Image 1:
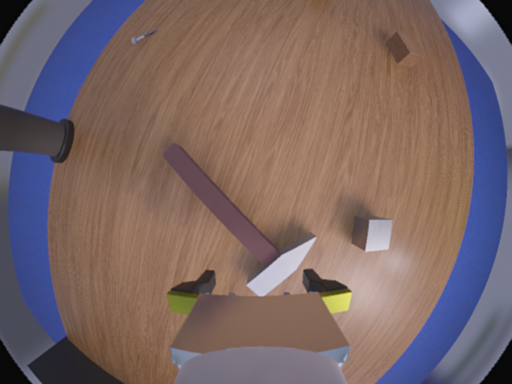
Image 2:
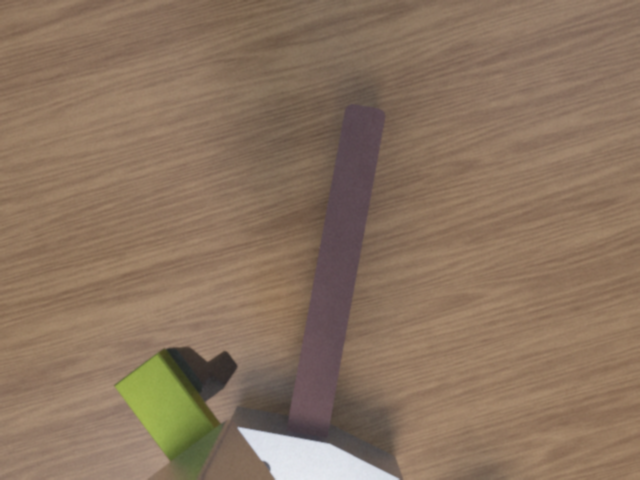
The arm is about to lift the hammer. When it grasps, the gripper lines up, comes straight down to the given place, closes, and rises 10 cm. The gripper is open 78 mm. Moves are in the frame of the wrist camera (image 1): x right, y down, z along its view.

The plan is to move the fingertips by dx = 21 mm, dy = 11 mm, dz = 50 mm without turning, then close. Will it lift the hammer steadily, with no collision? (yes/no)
yes
